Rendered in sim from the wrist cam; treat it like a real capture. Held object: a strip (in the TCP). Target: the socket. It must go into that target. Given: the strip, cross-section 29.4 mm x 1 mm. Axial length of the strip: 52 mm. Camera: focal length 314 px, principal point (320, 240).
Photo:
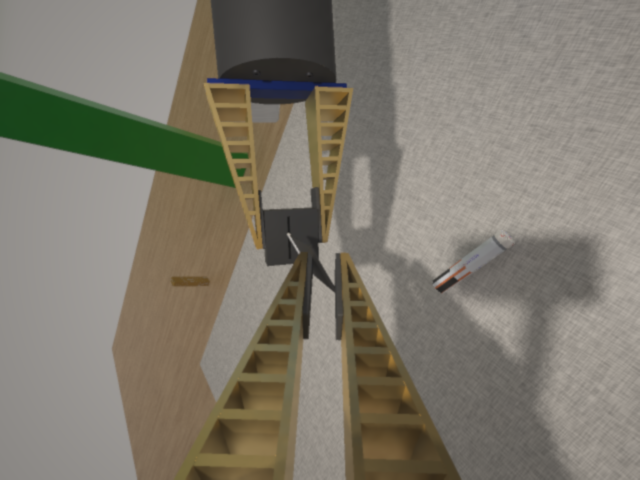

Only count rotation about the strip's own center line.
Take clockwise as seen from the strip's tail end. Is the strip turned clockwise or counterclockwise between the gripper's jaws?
Counterclockwise

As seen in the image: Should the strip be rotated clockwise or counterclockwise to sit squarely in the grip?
Clockwise

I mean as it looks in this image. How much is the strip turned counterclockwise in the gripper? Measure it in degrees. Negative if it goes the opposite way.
31

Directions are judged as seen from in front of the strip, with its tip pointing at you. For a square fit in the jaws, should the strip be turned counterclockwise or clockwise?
Counterclockwise

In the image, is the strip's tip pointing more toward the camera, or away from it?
Away
